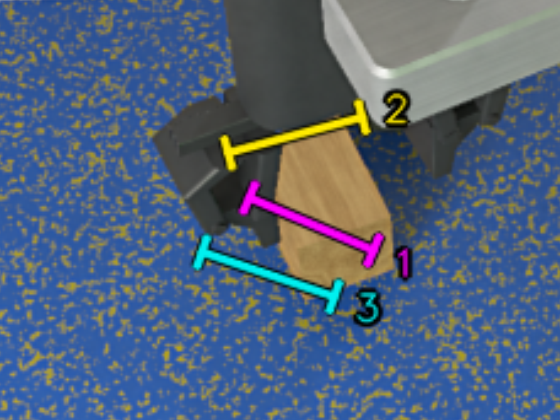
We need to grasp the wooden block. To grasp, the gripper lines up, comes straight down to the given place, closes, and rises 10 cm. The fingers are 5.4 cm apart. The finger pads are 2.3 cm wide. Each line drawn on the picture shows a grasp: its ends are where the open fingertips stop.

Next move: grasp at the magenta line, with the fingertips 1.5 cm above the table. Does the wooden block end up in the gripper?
No.
